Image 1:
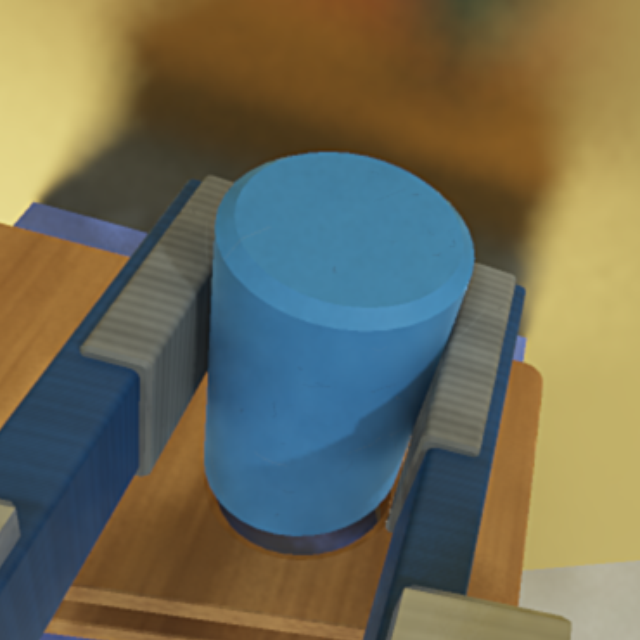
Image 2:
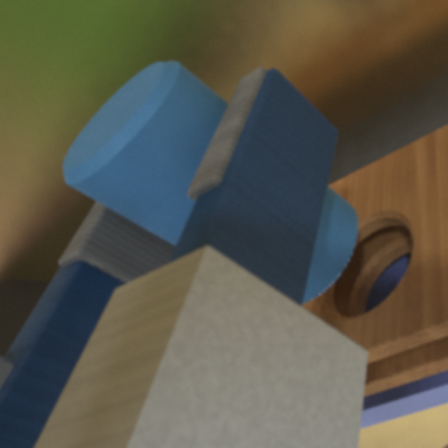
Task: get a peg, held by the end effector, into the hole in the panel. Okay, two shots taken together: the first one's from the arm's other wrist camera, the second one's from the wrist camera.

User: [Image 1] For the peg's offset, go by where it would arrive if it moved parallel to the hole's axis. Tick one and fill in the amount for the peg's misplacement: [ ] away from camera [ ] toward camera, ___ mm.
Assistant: Toward camera, 8.0 mm
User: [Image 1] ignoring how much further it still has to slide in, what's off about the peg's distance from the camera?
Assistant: it's too close
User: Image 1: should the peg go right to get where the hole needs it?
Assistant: yes
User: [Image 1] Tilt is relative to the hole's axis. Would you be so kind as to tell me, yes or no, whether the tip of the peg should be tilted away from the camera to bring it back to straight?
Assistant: No
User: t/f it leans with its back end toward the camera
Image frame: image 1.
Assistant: true
